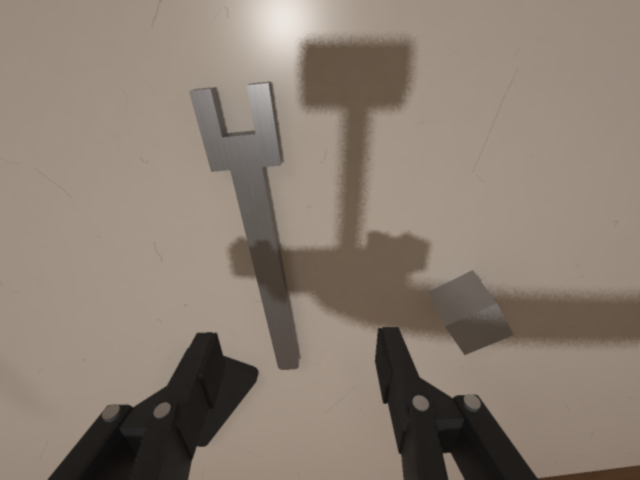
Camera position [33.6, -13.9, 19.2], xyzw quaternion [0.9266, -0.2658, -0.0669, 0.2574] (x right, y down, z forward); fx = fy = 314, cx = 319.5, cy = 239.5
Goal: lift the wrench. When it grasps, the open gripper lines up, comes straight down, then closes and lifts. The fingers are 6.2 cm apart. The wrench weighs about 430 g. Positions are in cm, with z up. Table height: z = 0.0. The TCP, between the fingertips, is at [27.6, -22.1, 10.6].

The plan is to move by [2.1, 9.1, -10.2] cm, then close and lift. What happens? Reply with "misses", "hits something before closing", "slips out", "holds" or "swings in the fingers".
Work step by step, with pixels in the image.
Open fingertips: [187, 82] and [302, 79]
Their height above the table: 0.3 cm
Way in: clear.
The fingers overlap it by 0.8 cm from their tips.
Width at the pads: 4.1 cm
Once gripped, the pads press on it head-on.
Weight: about 430 g
Center of mass: [265, 248], 10.1 cm horizontally from the middle of where it's gripped
That's more twist than the pads can resist.
Answer: swings in the fingers

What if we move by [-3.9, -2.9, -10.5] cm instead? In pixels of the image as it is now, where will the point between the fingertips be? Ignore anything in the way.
[283, 276]

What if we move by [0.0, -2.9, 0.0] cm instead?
[334, 383]

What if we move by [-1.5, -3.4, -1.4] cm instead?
[313, 374]

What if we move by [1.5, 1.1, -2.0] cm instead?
[316, 282]

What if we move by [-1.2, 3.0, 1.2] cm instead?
[219, 338]

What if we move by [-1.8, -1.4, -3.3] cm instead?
[288, 325]

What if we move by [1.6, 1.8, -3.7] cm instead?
[309, 247]

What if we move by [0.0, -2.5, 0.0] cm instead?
[330, 379]
